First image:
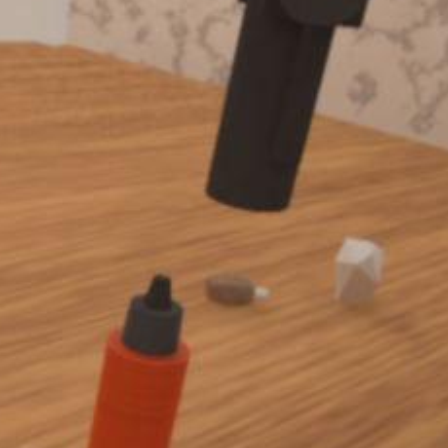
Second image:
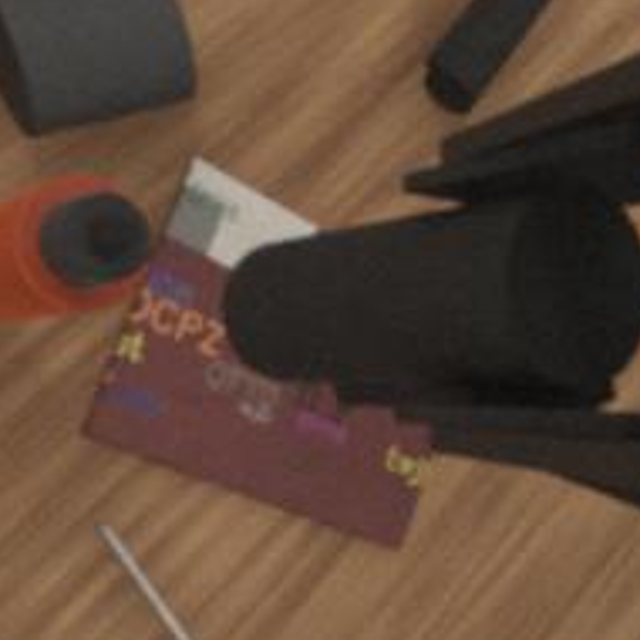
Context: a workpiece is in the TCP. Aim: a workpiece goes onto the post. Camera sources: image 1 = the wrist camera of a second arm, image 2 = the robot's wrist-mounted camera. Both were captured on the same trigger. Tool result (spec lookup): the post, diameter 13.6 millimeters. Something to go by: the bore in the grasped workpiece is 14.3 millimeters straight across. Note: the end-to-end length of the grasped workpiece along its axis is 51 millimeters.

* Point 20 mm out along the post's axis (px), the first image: (180, 191)
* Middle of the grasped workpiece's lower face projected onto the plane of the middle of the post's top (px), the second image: (205, 318)
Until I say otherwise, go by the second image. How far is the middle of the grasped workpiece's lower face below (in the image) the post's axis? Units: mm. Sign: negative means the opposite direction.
13
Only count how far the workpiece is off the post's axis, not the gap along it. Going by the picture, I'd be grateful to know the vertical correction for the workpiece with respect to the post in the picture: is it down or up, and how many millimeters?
Up, 13 mm
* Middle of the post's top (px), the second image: (126, 232)
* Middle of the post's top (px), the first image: (162, 278)
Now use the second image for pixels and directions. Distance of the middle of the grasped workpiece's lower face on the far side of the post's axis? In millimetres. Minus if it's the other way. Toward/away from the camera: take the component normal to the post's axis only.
8
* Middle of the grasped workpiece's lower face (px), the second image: (285, 312)
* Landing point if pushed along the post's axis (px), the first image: (221, 302)
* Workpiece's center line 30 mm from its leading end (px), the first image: (282, 46)
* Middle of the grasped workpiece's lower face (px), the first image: (246, 199)
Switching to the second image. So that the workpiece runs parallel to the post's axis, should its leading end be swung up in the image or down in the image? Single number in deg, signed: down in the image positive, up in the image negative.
0.0
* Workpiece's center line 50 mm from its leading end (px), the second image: (572, 287)
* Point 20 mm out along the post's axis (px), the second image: (188, 215)
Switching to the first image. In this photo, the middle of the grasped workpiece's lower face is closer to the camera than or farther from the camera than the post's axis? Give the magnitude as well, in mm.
Closer, 8 mm
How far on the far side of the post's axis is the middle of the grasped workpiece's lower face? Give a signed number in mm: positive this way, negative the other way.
-8
